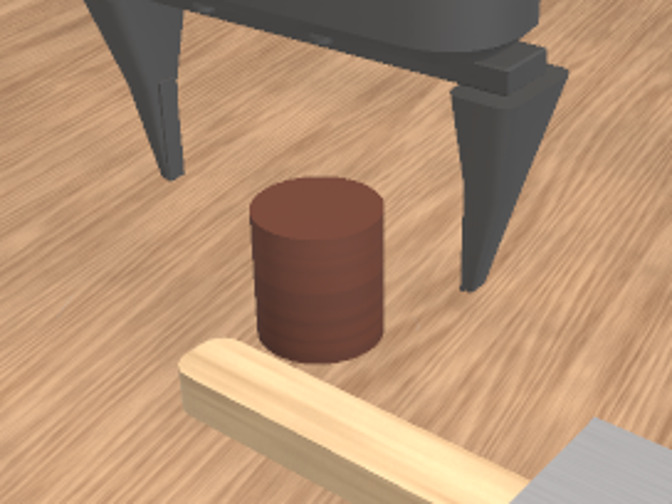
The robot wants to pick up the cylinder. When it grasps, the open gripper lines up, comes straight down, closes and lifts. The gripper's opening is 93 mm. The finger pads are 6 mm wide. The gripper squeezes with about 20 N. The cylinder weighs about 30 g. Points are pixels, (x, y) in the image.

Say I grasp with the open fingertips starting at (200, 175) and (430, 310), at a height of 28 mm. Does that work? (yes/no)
yes
